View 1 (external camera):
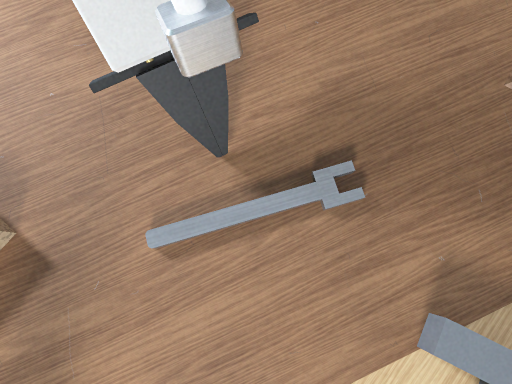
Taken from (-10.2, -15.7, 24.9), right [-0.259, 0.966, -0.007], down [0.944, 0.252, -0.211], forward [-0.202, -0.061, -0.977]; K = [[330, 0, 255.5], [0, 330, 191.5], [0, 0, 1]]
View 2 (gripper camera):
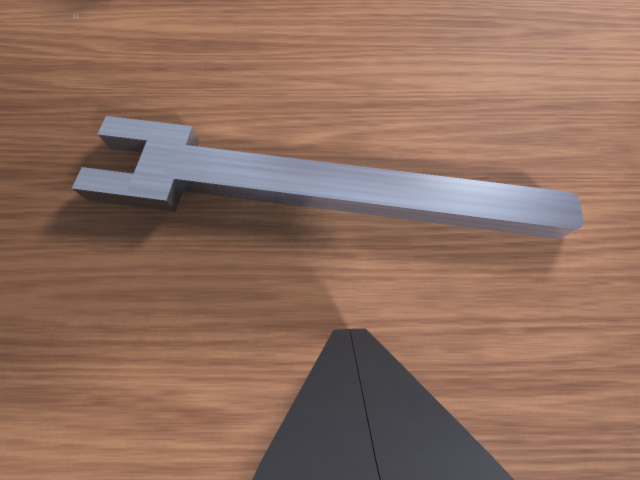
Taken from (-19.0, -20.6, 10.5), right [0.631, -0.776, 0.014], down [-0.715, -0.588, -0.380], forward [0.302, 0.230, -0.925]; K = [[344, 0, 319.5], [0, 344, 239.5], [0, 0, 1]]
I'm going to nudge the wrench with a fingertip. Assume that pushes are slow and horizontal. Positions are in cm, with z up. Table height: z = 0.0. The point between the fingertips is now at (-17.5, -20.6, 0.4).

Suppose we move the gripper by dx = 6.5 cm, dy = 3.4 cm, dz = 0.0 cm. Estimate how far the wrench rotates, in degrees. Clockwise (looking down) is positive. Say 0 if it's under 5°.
-24

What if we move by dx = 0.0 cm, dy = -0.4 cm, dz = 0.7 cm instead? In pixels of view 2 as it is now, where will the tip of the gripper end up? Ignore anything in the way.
(364, 345)

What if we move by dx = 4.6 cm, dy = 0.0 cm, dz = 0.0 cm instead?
(435, 223)
